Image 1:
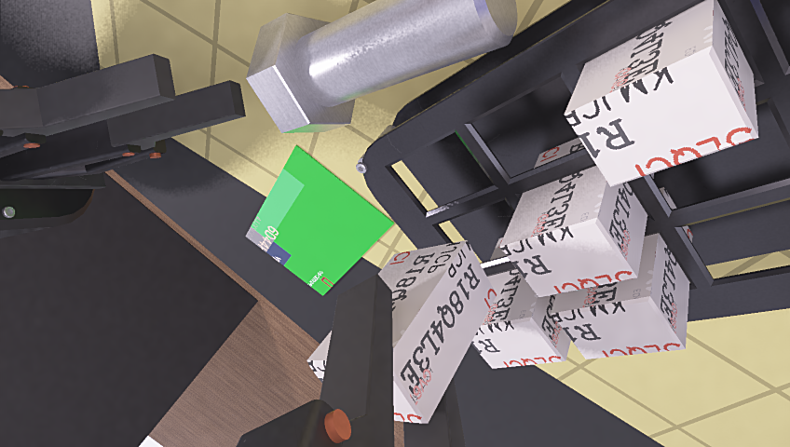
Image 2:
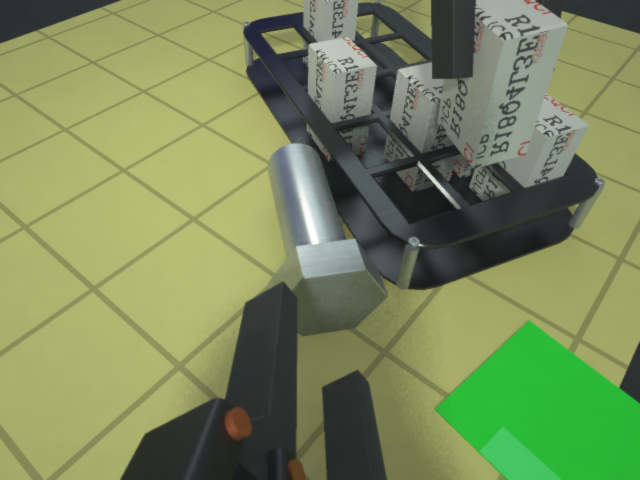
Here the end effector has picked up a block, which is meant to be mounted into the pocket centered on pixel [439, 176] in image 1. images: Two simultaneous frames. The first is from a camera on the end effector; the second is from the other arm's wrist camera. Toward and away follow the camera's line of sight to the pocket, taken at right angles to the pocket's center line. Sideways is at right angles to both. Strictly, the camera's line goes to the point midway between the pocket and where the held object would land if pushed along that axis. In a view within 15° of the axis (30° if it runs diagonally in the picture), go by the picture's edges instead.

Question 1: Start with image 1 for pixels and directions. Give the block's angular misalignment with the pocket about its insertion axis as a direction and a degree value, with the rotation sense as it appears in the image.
clockwise 7 deg
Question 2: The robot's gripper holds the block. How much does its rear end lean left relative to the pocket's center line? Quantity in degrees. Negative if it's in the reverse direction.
5
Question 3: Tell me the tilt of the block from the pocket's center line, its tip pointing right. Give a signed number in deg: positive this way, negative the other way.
5
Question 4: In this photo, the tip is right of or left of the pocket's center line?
Right
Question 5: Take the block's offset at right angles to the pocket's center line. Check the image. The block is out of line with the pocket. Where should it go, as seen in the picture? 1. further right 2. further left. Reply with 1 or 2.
2
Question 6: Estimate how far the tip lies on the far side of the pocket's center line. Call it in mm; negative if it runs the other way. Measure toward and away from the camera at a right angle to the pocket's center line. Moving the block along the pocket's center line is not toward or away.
13.9
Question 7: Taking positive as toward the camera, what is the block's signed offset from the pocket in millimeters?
-13.9 mm
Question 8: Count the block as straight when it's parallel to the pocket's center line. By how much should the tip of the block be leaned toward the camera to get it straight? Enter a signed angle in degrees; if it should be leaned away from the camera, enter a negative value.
3°
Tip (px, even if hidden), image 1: (444, 272)
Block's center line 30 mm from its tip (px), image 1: (398, 340)
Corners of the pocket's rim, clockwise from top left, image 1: (388, 167), (454, 133), (493, 186), (426, 213)
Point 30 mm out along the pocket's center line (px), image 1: (400, 237)
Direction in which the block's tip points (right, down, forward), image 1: [0.48, -0.54, 0.69]
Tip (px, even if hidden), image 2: (479, 139)
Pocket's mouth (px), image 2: (414, 190)
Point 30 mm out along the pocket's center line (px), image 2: (429, 126)
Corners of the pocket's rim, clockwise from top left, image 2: (373, 175), (417, 163), (457, 207), (410, 221)
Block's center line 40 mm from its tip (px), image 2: (503, 36)
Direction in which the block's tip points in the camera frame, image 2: [0.08, 0.64, 0.76]
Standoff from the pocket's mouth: 21.3 mm
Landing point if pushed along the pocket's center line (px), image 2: (464, 183)
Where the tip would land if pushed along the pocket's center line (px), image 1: (467, 228)
